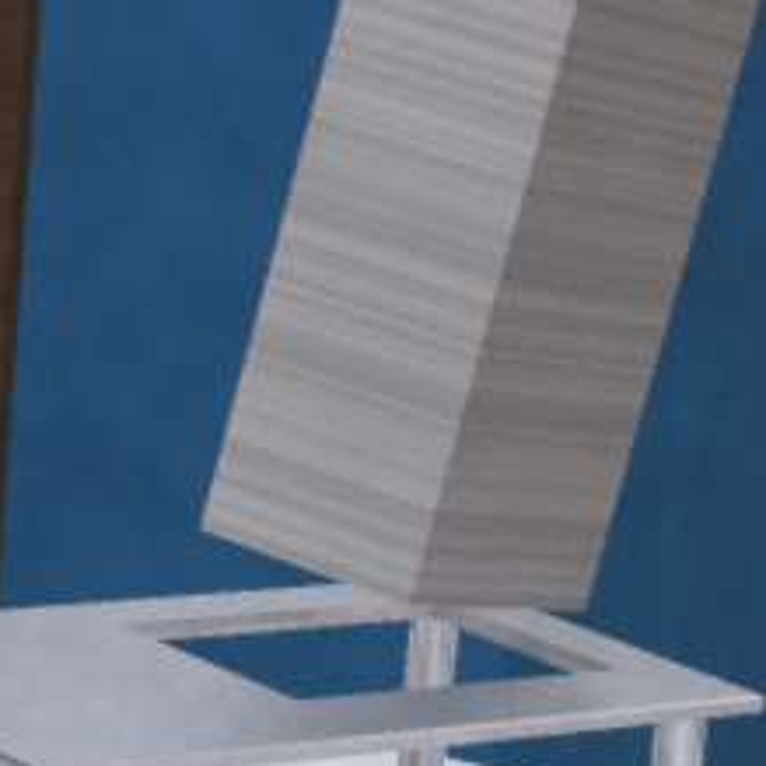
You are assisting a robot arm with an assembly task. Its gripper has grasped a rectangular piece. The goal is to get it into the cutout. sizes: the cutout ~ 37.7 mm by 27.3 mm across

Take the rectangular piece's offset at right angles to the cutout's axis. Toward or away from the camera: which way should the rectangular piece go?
Away from the camera

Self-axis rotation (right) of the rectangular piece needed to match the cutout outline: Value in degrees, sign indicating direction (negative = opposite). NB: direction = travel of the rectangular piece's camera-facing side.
-19

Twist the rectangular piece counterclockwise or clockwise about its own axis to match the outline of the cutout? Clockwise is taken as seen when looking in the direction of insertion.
Clockwise

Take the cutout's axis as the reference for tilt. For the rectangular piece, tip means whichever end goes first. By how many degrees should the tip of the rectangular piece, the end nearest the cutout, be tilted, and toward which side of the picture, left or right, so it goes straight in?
10° to the right

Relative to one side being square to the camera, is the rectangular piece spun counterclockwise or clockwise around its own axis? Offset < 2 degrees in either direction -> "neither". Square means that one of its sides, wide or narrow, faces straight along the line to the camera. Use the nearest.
Clockwise

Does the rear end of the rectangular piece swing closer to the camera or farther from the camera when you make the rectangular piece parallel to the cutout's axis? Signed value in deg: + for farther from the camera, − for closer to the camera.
-5

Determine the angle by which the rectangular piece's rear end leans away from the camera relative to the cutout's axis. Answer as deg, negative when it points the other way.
5

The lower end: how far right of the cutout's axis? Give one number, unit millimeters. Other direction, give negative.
1.9

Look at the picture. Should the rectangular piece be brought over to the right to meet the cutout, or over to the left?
left
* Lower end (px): [396, 570]
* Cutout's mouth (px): [369, 646]
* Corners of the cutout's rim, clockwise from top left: [131, 625], [433, 601], [605, 667], [299, 697]
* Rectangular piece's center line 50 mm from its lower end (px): [537, 65]
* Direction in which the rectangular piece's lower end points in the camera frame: [-0.27, 0.94, 0.21]
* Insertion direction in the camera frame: [-0.11, 0.95, 0.29]
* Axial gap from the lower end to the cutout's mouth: 8.5 mm
